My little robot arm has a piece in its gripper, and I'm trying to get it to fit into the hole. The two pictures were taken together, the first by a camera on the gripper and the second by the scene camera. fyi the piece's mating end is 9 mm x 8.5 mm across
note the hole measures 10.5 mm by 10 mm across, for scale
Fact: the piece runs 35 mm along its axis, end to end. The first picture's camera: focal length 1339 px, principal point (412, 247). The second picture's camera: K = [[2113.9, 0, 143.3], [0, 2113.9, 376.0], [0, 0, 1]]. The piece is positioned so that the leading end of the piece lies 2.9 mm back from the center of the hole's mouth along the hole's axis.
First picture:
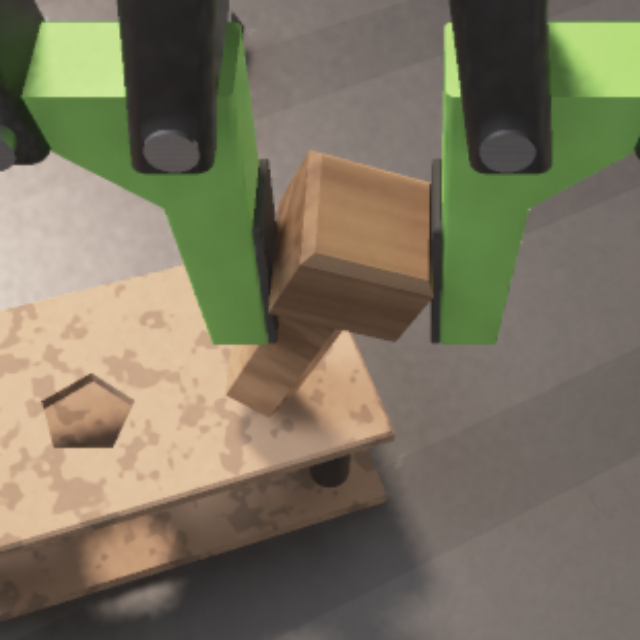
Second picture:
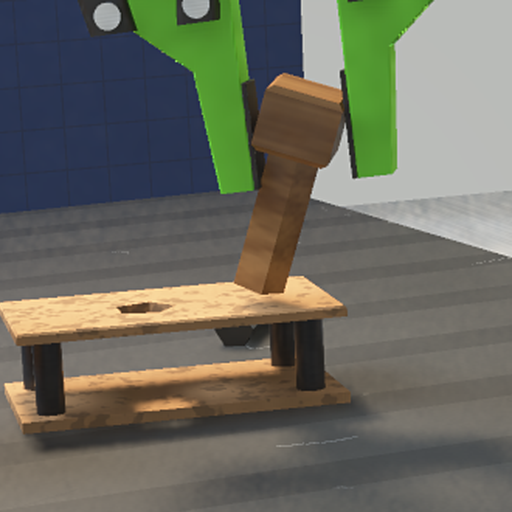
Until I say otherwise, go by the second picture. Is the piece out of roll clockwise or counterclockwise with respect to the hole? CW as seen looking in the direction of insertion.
clockwise

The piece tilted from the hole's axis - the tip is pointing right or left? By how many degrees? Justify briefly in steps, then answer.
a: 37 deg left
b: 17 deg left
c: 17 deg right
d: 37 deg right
Tip at (257, 285)
30 mm back along its center line: (302, 119)
If it were straight, that would be at (249, 110)
The difference has a component of 52.1 px right
At about 5.98 px/mm, that's 52.1 / 5.98 = 8.7 mm
Its tail end leans asin(8.7 / 30) = 17° that way, so its tip points left
Answer: b

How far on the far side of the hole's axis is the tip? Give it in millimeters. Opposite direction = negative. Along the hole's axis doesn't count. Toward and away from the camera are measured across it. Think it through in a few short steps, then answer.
The second picture: tip at (257, 285), hole at (144, 308)
The first picture: tip at (259, 380), hole at (87, 413)
Let g be the gap along the axis, d the offset away from the second picture's camera, and s the offset to the right in the second picture
s ≈ 19.6 mm
In the second picture it looks 2.7 mm out along the axis: 0.98 g + 0.19 d - 0.01 s = 2.7
In the first picture it looks -0.5 mm out along the axis: 0.53 g + 0.84 d - 0.1 s = -0.5
Solving: g = 3.0 mm, d = -0.1 mm
Answer: -0.1

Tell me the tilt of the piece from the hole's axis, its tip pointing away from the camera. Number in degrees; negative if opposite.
8

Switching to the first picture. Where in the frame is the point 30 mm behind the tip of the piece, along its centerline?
(353, 246)

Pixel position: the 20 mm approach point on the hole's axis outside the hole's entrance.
(66, 310)

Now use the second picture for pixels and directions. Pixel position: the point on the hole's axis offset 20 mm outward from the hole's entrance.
(137, 192)

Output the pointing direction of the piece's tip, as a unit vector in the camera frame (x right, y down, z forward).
[-0.23, 0.91, 0.35]

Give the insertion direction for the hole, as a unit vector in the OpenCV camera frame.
[0.06, 0.97, 0.22]

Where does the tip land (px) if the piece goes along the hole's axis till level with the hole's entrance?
(258, 301)

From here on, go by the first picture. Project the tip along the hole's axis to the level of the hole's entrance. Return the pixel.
(260, 393)
